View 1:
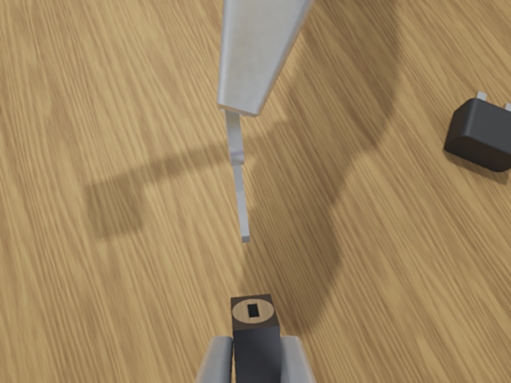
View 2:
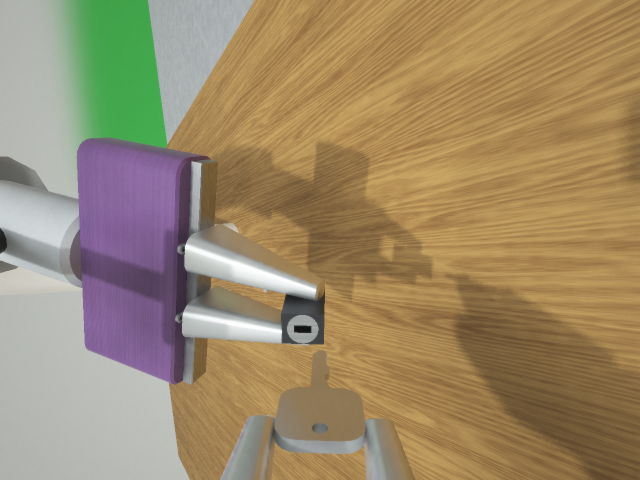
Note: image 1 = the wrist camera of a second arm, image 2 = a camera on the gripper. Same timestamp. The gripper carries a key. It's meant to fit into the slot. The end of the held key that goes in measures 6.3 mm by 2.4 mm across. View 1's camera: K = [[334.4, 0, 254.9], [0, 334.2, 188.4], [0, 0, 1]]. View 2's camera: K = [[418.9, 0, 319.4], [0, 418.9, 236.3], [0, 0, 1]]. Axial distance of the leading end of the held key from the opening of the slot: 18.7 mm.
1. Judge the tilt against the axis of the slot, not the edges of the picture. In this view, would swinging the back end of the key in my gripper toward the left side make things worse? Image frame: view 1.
Yes
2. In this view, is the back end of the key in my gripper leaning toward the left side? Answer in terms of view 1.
Yes
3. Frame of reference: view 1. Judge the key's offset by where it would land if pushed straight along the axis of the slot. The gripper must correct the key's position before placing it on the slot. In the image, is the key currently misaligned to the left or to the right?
To the left
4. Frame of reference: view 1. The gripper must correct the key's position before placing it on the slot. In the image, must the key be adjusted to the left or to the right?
To the right
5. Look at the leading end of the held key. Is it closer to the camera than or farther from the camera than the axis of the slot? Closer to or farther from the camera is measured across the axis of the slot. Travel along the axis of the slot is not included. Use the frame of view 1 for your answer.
Farther
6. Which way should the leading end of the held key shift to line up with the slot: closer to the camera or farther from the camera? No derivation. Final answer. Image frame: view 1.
Closer
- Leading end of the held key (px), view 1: x=245, y=241
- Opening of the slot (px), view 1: x=253, y=310
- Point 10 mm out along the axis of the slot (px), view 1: x=251, y=279
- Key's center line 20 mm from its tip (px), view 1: x=238, y=177
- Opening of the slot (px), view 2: x=302, y=329
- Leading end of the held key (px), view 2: x=322, y=353
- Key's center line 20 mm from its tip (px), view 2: x=321, y=384
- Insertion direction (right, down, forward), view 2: [0.02, -0.26, 0.97]
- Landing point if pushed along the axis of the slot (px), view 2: x=322, y=328
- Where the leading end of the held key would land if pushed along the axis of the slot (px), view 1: x=248, y=296
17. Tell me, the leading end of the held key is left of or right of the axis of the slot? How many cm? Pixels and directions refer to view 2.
0.77 cm right
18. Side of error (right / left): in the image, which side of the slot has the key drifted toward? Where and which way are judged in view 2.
Right
